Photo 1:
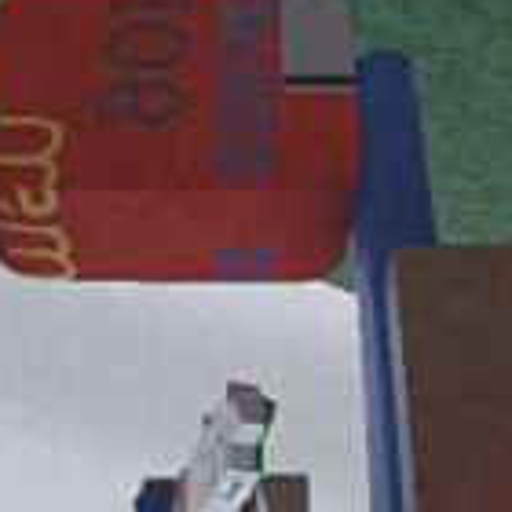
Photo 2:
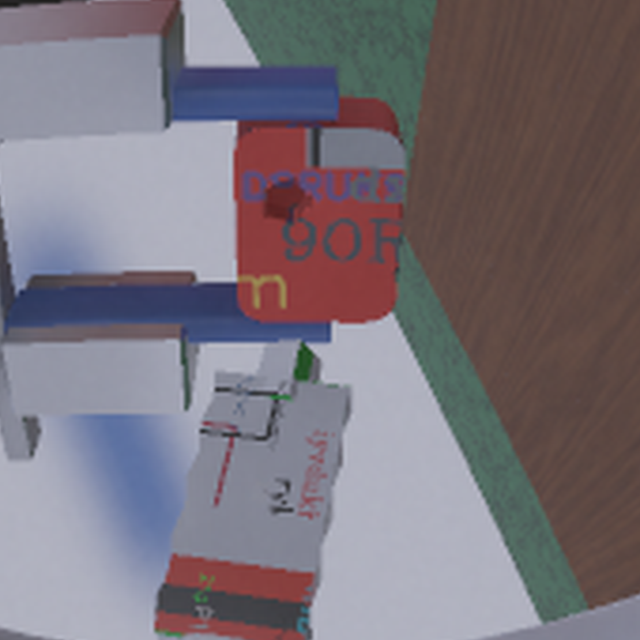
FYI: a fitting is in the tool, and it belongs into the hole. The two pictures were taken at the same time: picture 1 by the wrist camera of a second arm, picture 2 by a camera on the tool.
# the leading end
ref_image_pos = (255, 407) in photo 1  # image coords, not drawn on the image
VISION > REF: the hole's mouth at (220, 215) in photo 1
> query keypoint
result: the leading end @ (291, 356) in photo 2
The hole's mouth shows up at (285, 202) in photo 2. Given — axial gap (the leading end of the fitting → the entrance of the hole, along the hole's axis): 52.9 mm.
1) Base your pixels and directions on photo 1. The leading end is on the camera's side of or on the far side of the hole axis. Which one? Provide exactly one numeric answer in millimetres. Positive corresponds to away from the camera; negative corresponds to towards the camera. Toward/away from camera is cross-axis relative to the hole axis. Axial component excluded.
1.0

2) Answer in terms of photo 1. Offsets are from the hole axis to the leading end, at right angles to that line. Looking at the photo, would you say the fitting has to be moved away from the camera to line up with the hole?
No

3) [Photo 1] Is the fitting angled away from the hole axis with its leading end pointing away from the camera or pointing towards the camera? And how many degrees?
9° away

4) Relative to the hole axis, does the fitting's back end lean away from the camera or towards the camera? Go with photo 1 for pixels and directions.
Towards

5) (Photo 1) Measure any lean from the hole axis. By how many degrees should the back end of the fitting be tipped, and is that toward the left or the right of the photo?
17°, toward the right.

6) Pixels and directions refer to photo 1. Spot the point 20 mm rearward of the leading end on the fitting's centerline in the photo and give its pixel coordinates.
(219, 470)

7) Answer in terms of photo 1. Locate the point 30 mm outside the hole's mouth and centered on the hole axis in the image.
(226, 345)

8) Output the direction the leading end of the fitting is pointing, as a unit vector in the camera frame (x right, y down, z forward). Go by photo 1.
[0.29, -0.80, -0.53]

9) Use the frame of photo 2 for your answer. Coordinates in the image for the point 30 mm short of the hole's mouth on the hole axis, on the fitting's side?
(284, 290)

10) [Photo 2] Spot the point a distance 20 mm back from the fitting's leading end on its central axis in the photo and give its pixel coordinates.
(261, 493)

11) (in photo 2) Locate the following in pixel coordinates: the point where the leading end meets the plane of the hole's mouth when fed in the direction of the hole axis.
(292, 182)

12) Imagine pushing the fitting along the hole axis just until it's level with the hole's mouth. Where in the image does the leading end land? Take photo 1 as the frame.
(255, 207)
